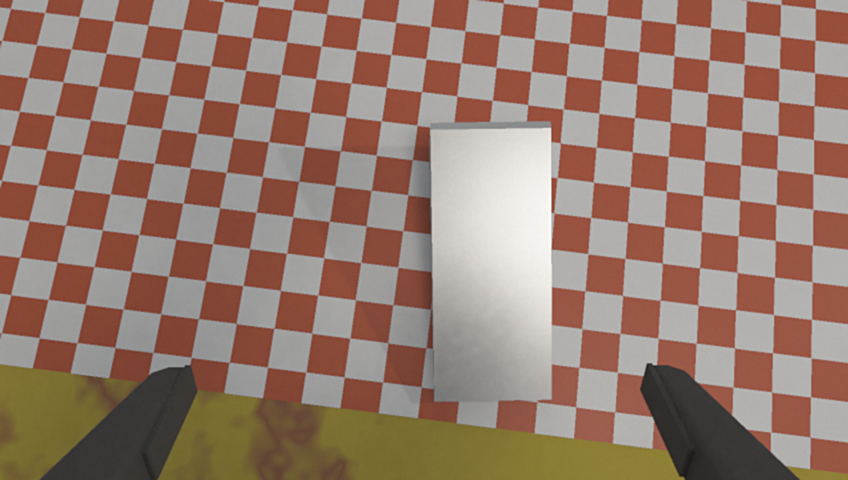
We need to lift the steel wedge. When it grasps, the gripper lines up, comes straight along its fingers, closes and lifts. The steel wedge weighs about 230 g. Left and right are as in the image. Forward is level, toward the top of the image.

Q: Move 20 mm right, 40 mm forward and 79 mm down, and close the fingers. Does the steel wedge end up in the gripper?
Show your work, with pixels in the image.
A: Open fingertips: (373, 222) and (601, 222)
Their height above the table: 3 mm
Way in: clear.
The fingers overlap it by 14 mm from their tips.
Width at the pads: 32 mm
Once gripped, the pads press on it head-on.
Weight: about 230 g
Center of mass: (488, 232)
The pads can hold that.
Answer: Yes.
